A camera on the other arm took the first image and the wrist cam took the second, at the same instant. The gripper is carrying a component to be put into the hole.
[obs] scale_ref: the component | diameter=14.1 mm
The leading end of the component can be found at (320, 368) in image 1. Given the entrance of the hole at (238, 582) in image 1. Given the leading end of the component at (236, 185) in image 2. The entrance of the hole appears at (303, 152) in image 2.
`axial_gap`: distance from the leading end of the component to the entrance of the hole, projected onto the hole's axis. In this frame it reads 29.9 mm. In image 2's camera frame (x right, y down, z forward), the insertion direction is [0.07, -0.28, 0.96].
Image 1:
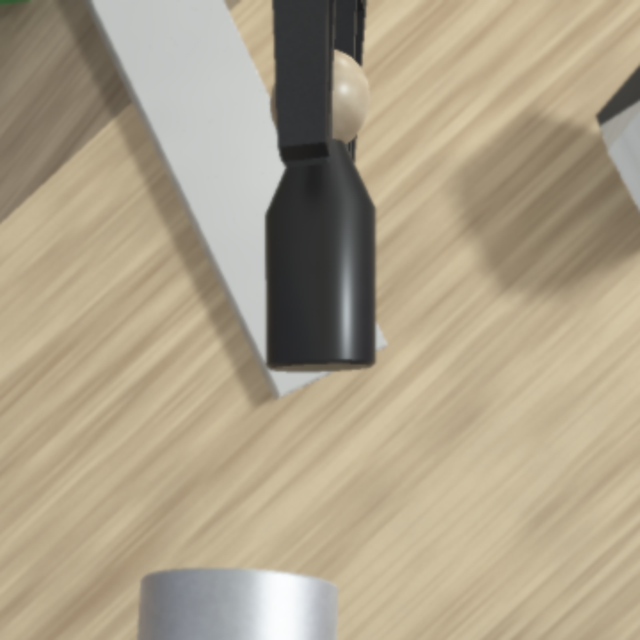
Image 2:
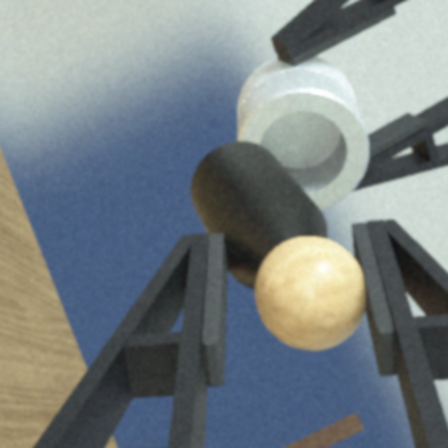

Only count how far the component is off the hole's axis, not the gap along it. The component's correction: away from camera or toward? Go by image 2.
Away from the camera.
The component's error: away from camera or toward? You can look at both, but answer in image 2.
Toward the camera.
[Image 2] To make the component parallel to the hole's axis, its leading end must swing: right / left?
Right
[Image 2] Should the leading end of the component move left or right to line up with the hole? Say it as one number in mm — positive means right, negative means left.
10.9
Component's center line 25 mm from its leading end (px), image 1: (319, 172)
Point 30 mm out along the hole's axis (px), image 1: (249, 341)
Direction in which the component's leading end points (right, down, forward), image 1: [0.02, 1.00, 0.07]
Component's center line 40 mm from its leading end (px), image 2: (328, 319)
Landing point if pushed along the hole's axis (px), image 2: (238, 118)
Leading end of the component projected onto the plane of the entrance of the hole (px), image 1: (313, 596)
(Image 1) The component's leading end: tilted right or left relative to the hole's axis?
Right
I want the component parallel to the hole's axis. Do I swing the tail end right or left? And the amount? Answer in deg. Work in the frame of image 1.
Right, 2°
